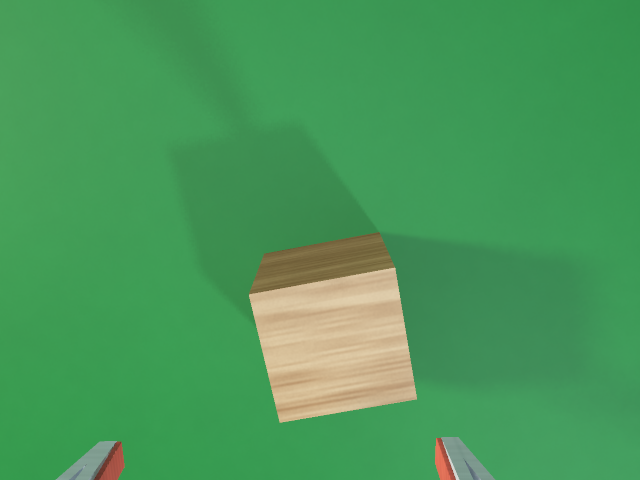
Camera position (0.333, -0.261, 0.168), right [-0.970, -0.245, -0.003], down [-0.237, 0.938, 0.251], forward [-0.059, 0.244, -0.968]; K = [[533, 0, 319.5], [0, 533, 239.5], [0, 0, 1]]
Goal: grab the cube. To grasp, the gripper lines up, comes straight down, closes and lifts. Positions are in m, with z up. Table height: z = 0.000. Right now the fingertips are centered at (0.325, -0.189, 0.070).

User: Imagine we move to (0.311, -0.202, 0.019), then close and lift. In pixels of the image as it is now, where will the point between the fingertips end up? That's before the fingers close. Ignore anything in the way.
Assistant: (345, 320)

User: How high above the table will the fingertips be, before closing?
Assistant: 0.019 m

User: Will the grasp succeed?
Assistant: Yes.

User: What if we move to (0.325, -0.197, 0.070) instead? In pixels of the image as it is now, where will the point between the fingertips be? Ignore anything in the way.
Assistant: (287, 420)
